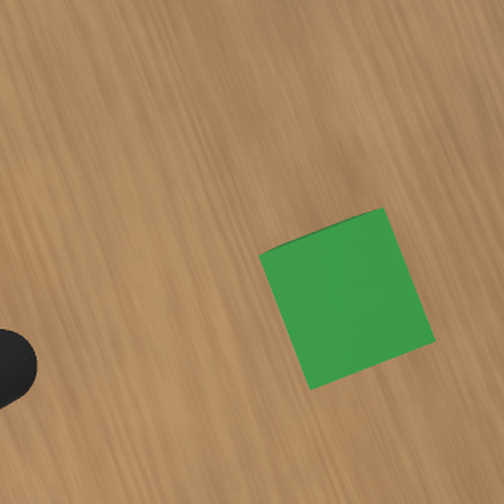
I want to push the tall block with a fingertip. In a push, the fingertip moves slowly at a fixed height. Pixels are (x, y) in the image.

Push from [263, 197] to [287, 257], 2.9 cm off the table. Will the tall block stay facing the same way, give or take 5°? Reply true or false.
false
